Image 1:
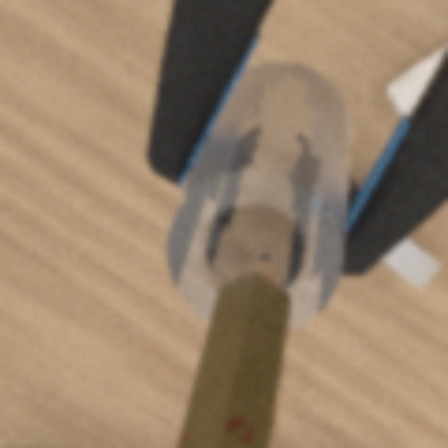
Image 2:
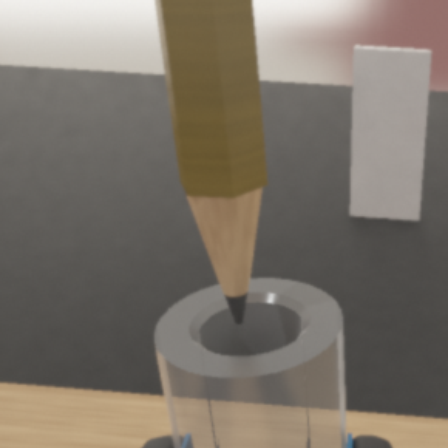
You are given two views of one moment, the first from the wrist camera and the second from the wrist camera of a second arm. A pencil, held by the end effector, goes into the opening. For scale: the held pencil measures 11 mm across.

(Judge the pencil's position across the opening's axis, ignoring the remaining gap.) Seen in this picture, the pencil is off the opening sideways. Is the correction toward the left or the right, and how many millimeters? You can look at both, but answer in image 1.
Toward the left, 1.5 mm
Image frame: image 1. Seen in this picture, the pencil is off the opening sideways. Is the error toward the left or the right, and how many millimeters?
Toward the right, 1.5 mm
